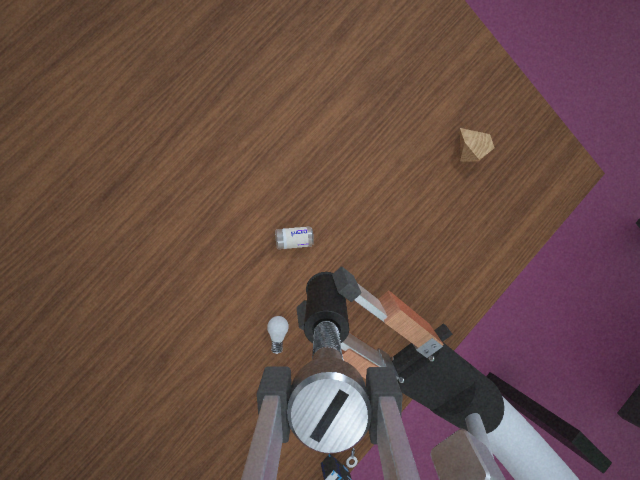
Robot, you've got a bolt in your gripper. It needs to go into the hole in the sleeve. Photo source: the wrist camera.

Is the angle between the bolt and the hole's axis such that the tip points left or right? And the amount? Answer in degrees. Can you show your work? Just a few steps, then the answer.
Tip at (326, 332)
50 mm back along its center line: (327, 374)
If it were straight, that would be at (327, 405)
The difference has a component of 1.0 px right
At about 2.17 px/mm, that's 1.0 / 2.17 = 0.5 mm
Its tail end leans asin(0.5 / 50) = 1° that way, so its tip points left
Final answer: Left, 1°

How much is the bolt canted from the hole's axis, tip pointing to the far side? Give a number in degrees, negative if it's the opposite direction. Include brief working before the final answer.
If it were straight, the bolt would be seen about 40° from end-on
It's seen about 21° from end-on
Its tail end leans 40 - 21 = 19° to the near side, so its tip points to the far side
Final answer: +19
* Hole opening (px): (326, 329)
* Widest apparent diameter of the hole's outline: 25 px
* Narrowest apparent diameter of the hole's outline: 20 px
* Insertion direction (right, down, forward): [0.04, -0.38, 0.92]
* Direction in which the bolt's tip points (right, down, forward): [0.03, -0.06, 1.00]
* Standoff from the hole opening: 2.5 mm
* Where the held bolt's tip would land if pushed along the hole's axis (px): (326, 330)
